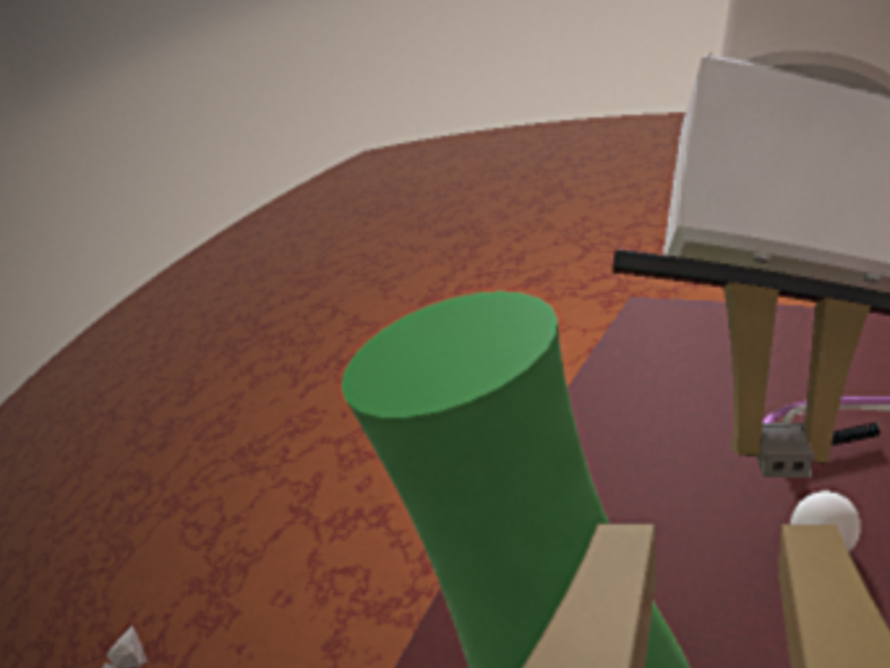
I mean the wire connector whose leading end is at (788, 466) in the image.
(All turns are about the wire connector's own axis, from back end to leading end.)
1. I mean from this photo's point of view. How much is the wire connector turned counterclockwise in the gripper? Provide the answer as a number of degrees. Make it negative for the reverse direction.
+6
